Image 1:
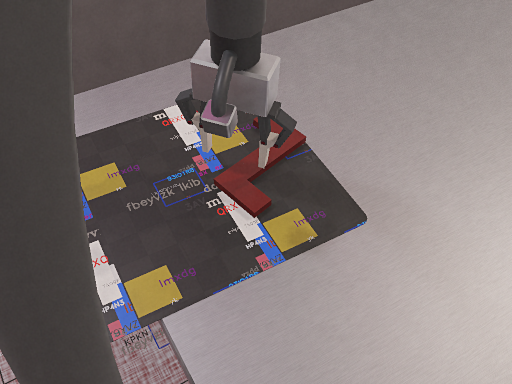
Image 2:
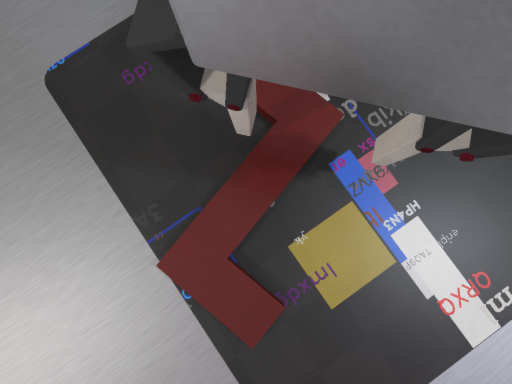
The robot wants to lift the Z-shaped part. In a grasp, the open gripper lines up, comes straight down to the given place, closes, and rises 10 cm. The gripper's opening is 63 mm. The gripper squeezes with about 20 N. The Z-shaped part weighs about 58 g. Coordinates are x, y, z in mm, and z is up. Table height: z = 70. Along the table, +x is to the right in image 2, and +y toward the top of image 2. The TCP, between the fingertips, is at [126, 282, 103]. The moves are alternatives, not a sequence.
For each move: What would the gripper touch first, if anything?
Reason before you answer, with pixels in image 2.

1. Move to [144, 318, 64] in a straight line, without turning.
Path of the gripper's tip: [313, 137] to [330, 100]
Height above the table: 33 mm to -6 mm
After 33 mm, a finger hits the Z-shaped part at [269, 112].
Answer: The Z-shaped part

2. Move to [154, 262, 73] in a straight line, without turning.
Path of the gripper's tip: [313, 137] to [352, 184]
Height above the table: 33 mm to 3 mm
After 36 mm, a finger hits the Z-shaped part at [277, 171].
Answer: The Z-shaped part
